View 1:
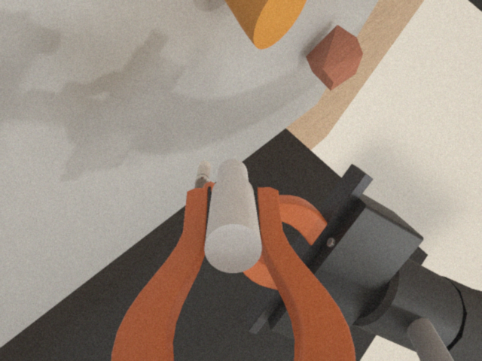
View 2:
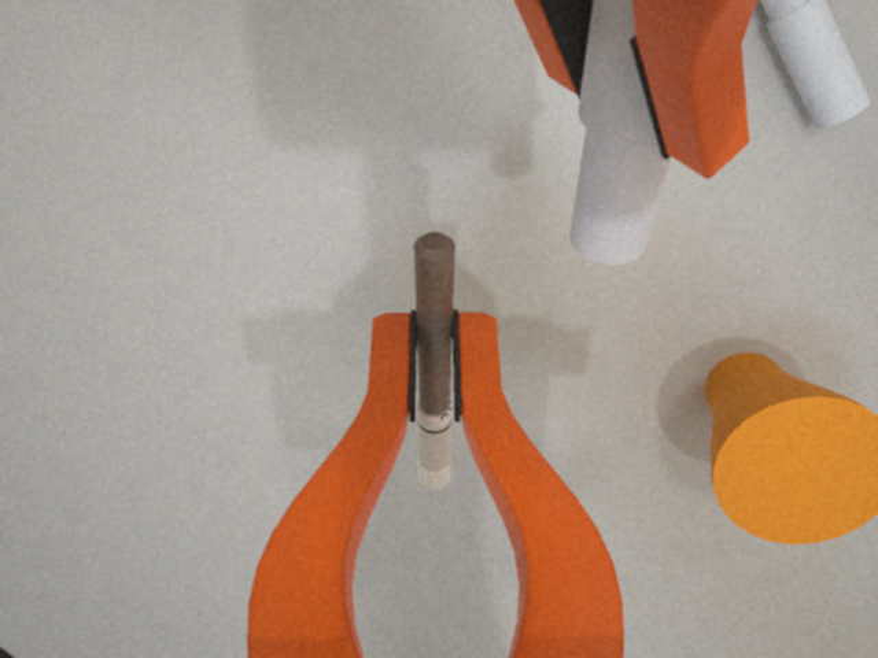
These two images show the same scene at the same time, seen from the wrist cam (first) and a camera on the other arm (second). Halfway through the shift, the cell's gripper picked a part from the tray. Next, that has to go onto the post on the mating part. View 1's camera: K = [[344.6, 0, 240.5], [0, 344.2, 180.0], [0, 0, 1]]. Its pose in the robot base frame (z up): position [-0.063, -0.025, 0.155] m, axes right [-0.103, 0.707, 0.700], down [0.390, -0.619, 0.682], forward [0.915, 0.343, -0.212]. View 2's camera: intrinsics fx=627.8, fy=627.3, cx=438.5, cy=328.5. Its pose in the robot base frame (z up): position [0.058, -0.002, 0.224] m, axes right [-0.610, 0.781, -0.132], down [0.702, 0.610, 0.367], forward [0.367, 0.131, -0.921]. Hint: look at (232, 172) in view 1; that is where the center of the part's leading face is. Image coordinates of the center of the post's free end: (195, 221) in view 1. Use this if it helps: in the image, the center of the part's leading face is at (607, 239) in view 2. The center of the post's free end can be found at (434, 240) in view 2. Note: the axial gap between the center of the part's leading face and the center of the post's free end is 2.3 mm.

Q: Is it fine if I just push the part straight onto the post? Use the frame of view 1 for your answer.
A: Not yet. Swing the part's back end 3° closer to the camera, pivoting on its leading end. Move the part 14.5 mm left and 24.6 mm farther from the camera. Then guide it straight on.
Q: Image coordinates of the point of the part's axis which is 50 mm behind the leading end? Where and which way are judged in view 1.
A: (233, 233)
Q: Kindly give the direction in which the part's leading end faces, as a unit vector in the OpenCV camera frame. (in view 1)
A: [-0.03, -0.37, 0.93]
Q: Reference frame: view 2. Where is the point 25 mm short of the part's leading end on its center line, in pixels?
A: (638, 98)
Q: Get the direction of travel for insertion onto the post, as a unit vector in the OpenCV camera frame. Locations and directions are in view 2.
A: [-0.01, 0.65, 0.76]
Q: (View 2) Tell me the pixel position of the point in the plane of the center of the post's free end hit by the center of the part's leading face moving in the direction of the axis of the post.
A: (604, 250)
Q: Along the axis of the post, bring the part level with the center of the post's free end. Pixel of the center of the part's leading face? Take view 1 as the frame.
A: (232, 171)
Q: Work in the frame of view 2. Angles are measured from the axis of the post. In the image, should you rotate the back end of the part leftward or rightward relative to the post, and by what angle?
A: Rightward, 3°
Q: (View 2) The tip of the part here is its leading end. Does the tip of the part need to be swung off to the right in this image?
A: No.
